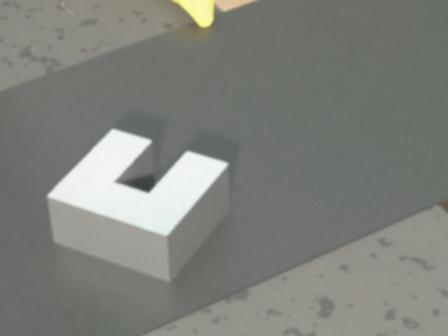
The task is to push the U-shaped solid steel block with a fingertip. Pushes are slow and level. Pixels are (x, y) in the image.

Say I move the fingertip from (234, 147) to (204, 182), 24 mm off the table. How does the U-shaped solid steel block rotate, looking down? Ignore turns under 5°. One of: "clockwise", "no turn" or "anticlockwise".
clockwise
